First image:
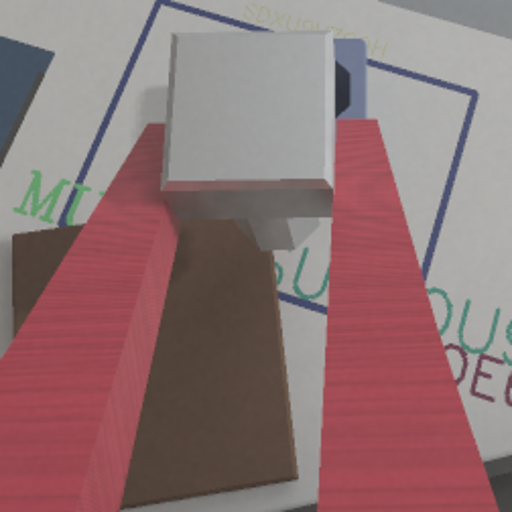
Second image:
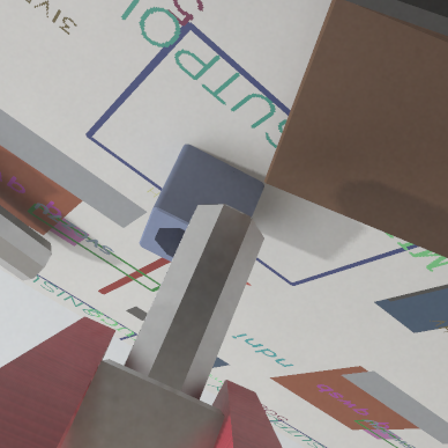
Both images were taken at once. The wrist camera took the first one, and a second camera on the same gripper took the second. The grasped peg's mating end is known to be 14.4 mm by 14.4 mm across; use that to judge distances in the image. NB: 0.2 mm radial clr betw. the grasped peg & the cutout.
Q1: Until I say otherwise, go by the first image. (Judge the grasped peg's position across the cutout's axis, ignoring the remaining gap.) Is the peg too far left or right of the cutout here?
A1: left

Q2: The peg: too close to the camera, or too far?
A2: Too close

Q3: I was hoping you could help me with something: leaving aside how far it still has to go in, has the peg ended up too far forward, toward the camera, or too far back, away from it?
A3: forward

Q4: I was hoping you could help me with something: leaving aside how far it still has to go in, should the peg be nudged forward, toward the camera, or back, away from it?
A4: back
